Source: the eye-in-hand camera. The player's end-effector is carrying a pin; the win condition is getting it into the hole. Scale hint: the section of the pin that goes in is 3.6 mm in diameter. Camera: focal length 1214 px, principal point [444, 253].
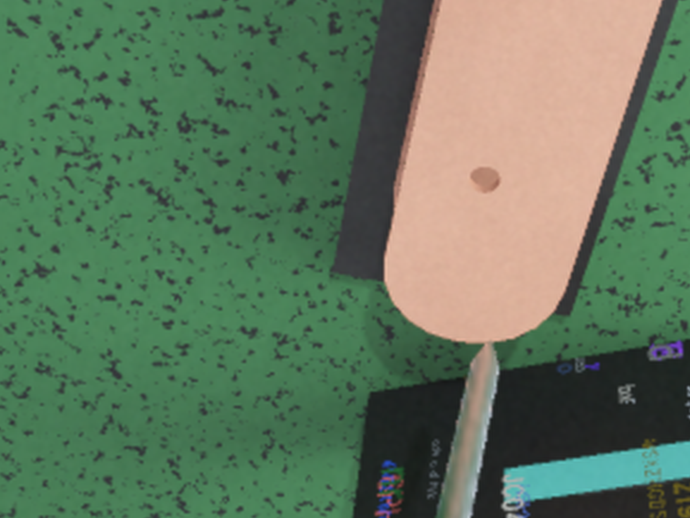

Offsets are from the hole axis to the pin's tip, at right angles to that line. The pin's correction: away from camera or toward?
Toward the camera.
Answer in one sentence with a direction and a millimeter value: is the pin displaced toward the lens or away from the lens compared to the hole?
It is displaced 5 mm away from the lens.
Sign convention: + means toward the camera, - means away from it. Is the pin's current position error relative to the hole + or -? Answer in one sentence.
The error is -.
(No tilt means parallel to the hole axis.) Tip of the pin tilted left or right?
Right
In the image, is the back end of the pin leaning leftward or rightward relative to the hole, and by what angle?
Leftward, 7°
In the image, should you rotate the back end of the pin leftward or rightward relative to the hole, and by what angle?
Rightward, 7°
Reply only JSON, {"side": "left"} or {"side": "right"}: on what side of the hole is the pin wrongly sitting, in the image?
{"side": "right"}
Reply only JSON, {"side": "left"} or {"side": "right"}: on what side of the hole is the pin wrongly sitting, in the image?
{"side": "right"}
